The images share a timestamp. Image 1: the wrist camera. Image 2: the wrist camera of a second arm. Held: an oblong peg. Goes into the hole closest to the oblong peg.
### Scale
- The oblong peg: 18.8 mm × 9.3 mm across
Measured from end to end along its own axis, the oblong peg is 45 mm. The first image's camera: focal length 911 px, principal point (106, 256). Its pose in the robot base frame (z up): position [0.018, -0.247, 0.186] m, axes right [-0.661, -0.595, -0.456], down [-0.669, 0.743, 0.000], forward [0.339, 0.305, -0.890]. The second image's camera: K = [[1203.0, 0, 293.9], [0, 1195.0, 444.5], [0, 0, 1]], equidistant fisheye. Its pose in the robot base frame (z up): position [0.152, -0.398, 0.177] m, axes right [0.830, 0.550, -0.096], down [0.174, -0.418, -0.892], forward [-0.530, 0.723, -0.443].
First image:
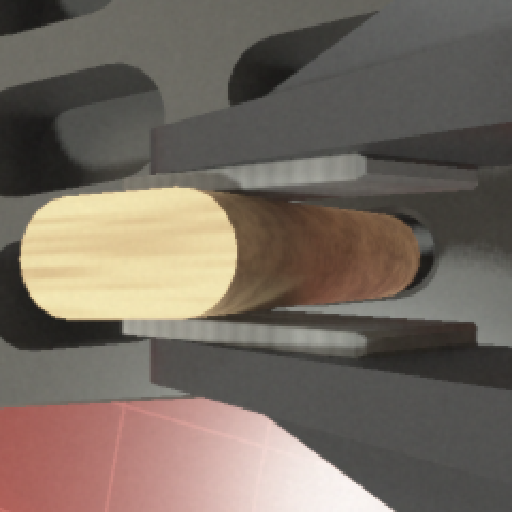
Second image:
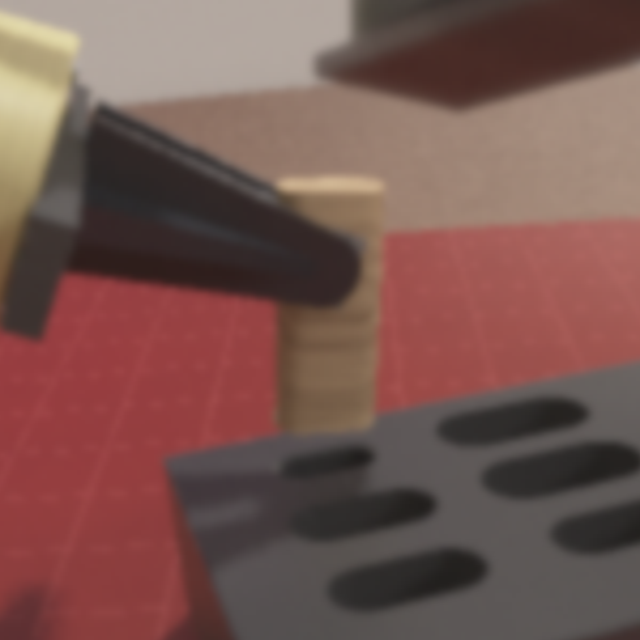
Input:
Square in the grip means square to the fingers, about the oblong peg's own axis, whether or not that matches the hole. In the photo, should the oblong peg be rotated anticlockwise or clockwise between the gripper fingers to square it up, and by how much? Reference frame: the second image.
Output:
It should be rotated 2° clockwise between the fingers.
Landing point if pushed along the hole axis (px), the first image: (351, 257)
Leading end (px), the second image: (323, 421)
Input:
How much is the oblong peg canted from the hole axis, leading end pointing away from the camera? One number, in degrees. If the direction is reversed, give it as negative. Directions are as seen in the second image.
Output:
-1
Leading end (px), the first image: (336, 257)
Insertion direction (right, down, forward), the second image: [0.10, 0.89, 0.44]
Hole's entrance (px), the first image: (352, 257)
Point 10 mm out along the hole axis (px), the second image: (322, 412)
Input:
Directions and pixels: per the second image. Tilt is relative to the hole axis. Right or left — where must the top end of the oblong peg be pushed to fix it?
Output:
It must be pushed to the left.
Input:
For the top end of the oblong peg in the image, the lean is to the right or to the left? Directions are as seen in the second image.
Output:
right
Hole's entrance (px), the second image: (327, 460)
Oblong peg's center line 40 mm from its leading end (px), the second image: (330, 215)
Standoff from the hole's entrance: 8.1 mm
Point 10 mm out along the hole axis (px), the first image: (332, 257)
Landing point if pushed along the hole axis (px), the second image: (327, 460)
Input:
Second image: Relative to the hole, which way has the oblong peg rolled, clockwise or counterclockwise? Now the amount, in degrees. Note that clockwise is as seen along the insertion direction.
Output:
Clockwise, 5 deg
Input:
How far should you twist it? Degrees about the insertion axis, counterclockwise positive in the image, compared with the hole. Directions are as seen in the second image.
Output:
+5
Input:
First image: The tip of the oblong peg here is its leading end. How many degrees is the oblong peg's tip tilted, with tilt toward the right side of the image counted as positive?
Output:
7°
